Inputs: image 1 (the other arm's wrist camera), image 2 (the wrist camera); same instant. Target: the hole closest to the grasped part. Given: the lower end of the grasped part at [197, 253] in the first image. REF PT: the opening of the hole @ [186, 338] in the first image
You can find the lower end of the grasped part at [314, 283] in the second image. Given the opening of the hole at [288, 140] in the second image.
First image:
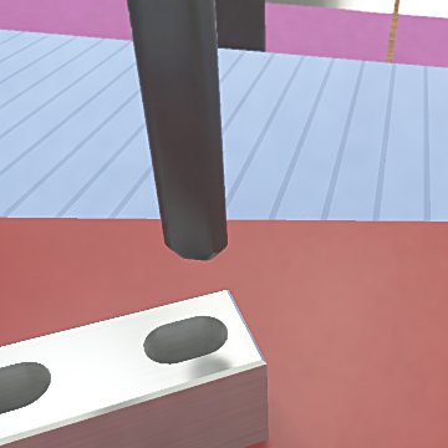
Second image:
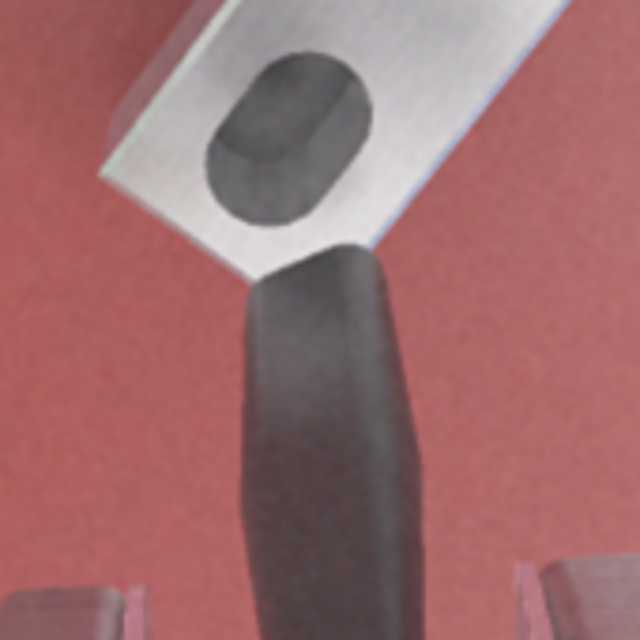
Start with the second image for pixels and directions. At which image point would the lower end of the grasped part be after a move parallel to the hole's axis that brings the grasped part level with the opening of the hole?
[306, 233]

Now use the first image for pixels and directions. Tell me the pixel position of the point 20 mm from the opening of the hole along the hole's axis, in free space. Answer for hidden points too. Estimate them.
[176, 284]

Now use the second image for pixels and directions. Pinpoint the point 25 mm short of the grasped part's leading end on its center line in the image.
[320, 358]

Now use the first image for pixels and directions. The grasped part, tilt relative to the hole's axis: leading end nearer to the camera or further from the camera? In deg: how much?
0 deg

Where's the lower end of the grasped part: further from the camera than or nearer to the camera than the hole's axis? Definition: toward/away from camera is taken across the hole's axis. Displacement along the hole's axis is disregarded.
Further

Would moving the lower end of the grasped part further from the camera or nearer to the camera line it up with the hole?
Nearer

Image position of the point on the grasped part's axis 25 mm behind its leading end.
[188, 167]

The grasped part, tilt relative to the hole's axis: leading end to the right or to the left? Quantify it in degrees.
1 deg left

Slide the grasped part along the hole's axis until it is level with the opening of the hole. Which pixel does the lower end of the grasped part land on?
[205, 311]

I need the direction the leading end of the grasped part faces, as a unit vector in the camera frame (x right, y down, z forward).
[-0.05, 0.72, 0.69]

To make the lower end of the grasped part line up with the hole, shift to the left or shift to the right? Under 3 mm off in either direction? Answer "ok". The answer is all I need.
Left

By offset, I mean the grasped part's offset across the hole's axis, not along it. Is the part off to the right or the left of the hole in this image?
The right

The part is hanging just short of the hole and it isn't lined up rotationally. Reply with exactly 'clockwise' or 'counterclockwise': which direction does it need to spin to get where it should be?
counterclockwise

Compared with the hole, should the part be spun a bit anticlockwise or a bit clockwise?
anticlockwise

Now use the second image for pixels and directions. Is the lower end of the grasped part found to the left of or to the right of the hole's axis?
Right
